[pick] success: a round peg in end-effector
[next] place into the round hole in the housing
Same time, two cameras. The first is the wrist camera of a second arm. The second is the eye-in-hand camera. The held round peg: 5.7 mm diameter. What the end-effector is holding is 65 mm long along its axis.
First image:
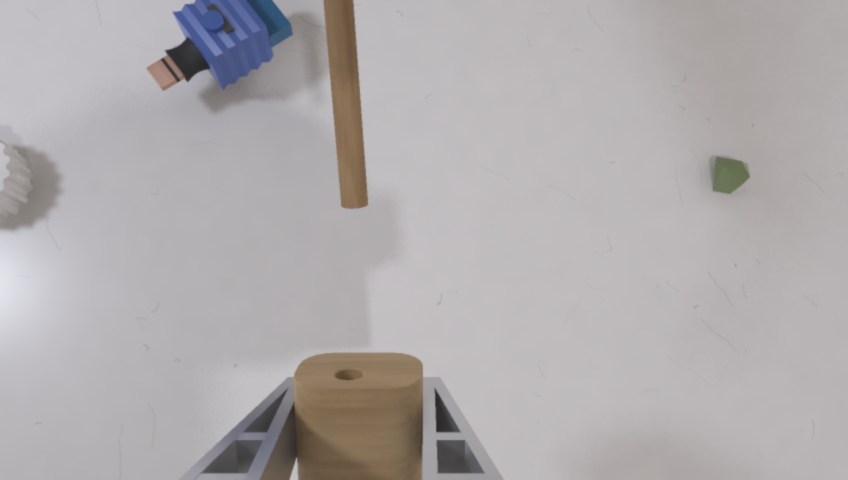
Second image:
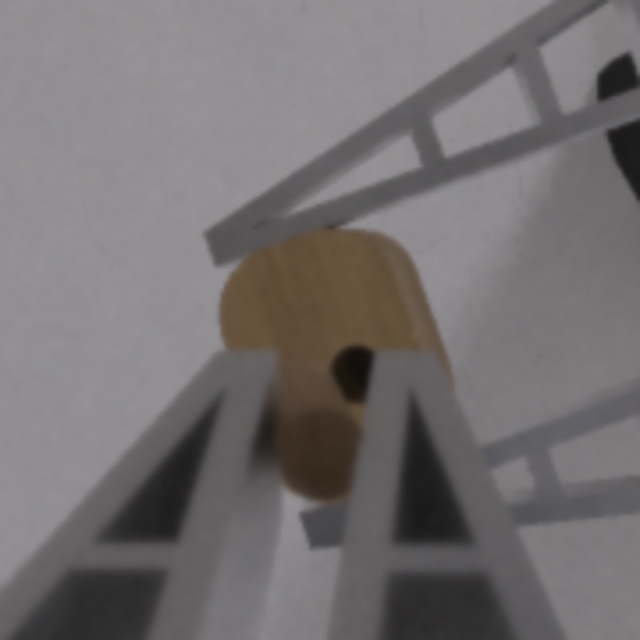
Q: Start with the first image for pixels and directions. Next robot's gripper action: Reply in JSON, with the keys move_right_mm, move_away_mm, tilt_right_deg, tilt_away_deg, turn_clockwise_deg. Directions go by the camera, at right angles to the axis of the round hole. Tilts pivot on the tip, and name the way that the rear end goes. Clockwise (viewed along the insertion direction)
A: {"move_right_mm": -2.1, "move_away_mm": -1.3, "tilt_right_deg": 3, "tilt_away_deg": 7, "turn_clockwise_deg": 0}
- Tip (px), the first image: (354, 205)
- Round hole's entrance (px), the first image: (349, 373)
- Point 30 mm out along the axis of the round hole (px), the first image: (345, 240)
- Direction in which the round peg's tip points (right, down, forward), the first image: [0.04, 0.95, 0.32]
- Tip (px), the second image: (300, 385)
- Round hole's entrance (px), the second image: (356, 374)
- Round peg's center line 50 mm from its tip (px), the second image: (316, 433)
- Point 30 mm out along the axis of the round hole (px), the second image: (330, 394)
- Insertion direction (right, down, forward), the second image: [0.02, 0.12, 0.99]
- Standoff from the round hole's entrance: 37.3 mm
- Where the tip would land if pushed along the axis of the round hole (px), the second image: (337, 362)
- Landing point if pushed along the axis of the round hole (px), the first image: (358, 370)
